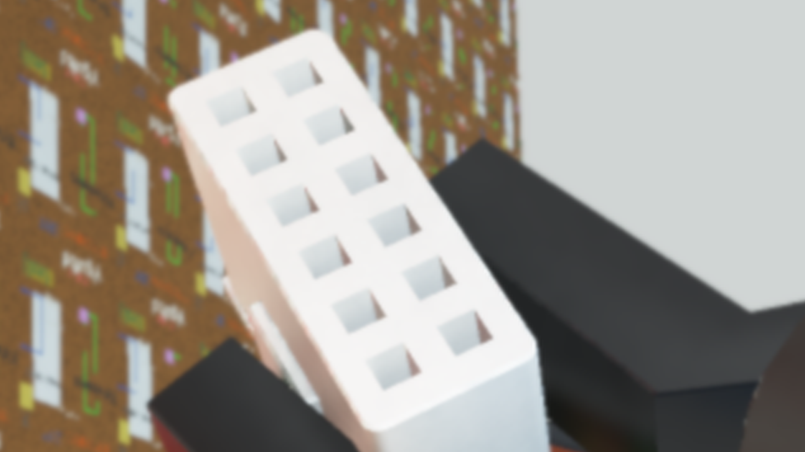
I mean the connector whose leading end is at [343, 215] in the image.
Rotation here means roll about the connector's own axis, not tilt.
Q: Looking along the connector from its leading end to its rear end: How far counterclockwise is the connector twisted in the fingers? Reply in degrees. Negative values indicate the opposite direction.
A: -16.0
